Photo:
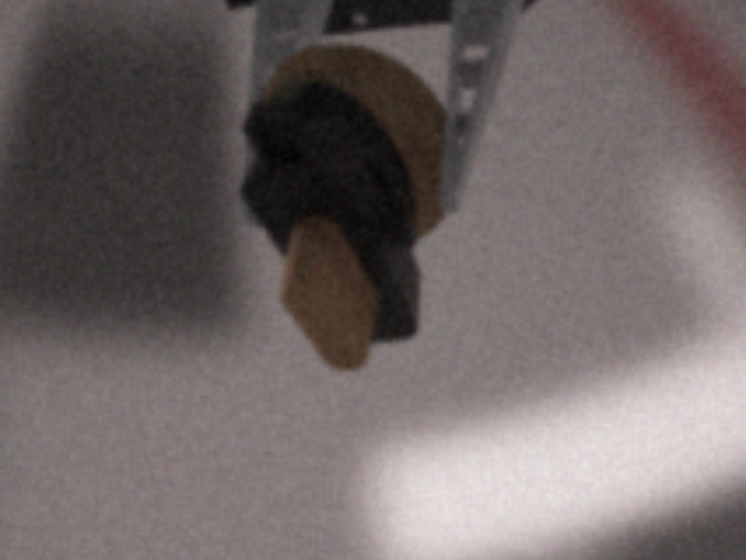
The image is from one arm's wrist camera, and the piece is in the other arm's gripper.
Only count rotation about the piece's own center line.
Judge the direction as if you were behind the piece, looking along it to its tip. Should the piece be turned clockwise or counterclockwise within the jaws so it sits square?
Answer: Counterclockwise
